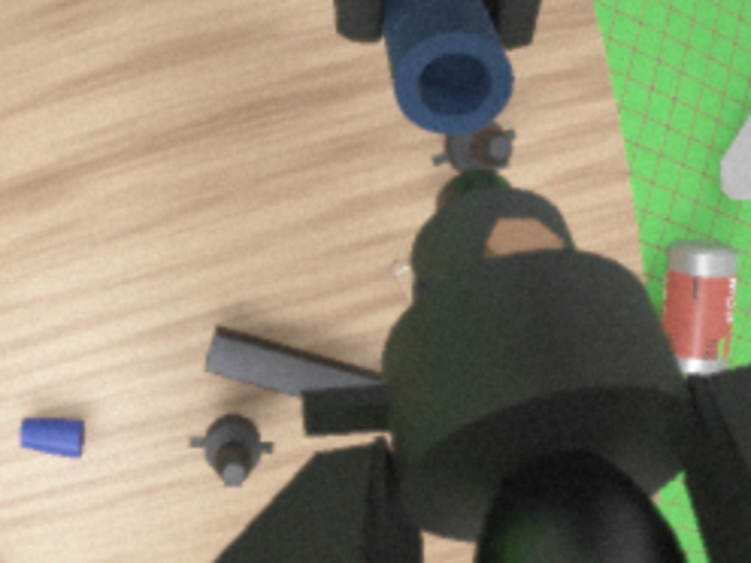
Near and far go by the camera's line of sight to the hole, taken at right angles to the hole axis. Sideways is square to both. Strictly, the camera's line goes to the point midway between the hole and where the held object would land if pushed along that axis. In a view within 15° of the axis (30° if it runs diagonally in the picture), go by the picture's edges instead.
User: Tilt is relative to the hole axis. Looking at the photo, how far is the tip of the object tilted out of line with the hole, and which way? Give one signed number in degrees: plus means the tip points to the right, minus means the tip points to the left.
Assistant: -2°
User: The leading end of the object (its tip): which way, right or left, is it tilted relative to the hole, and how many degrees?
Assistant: Left, 2°
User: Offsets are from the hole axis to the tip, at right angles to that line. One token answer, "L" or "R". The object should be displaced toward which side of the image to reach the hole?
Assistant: R
